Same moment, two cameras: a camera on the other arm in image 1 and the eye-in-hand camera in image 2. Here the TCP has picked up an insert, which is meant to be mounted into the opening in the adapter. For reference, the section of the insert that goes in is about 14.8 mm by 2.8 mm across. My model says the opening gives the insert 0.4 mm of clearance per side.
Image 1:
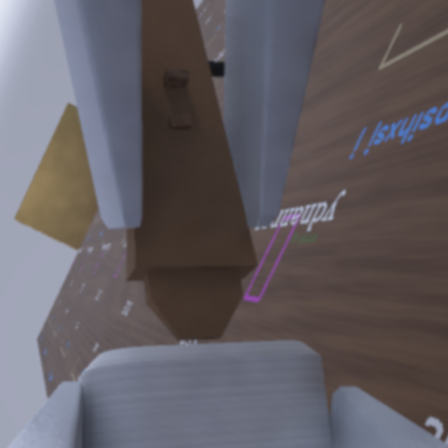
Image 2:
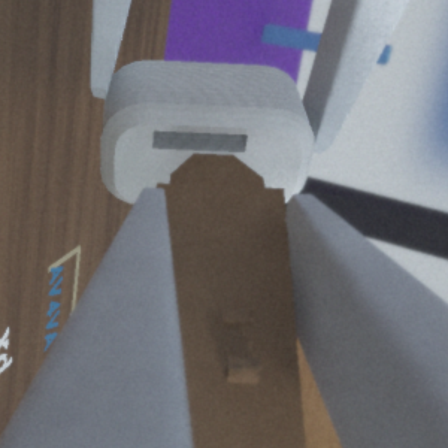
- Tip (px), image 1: (199, 338)
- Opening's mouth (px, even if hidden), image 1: (219, 346)
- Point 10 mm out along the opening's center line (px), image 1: (212, 281)
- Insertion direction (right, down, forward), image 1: [0.08, 0.98, -0.16]
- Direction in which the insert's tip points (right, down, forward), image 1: [0.09, 0.97, -0.22]
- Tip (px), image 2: (213, 156)
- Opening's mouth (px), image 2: (199, 141)
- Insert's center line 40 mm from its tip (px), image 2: (236, 369)
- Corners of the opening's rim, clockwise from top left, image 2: (153, 130), (248, 134), (244, 152), (152, 148)
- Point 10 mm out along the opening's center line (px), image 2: (203, 179)
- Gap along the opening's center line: 2 mm
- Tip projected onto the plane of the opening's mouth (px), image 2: (212, 151)
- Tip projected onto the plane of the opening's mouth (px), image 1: (200, 349)
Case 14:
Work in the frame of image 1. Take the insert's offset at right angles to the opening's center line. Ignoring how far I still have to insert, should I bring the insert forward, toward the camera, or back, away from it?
I should bring it forward.
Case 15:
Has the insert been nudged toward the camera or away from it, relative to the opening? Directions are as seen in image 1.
Away from it
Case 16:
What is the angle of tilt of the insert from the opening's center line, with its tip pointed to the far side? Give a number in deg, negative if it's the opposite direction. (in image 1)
-3
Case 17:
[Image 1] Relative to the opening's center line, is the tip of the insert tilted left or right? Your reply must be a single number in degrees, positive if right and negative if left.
1
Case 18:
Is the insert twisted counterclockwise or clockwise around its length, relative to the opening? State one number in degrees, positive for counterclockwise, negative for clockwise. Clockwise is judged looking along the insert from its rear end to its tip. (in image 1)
0
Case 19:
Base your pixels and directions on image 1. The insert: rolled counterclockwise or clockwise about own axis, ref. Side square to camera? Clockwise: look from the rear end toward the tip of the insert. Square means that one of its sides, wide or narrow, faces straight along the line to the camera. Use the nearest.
Counterclockwise
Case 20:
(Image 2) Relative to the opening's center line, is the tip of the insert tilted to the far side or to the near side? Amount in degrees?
Near side, 3 degrees
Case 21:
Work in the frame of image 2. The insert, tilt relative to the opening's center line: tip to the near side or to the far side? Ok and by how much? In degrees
Near side, 3 degrees
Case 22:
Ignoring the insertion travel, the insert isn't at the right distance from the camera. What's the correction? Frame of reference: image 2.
Bring it closer to the camera.
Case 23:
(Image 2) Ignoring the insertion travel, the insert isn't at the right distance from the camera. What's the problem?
It's too far from the camera.
